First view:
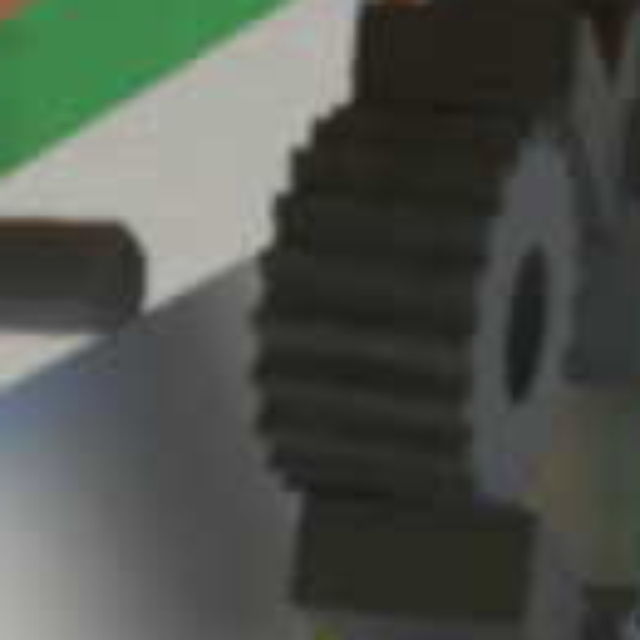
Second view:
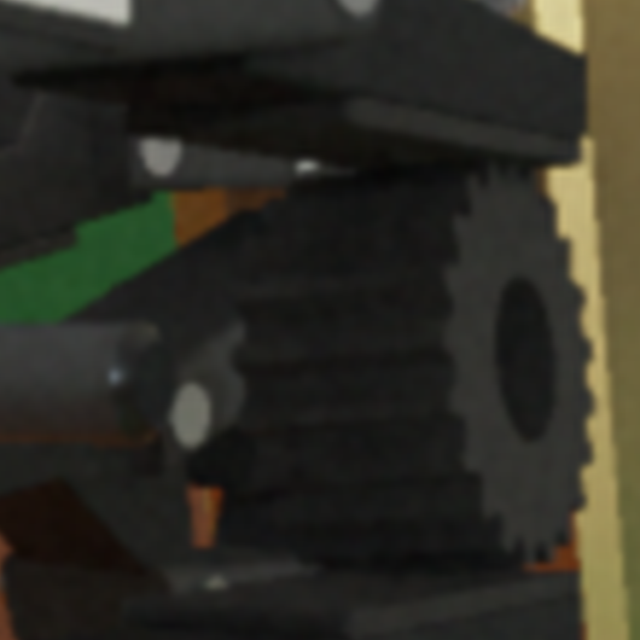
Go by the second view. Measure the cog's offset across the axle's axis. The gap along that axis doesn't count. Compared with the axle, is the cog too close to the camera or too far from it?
Too close
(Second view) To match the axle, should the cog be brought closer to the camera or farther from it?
Farther
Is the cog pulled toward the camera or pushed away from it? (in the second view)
pulled
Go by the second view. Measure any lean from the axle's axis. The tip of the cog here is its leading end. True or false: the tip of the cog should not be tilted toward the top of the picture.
False
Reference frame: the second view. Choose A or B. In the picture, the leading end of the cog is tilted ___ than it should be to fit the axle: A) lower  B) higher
A
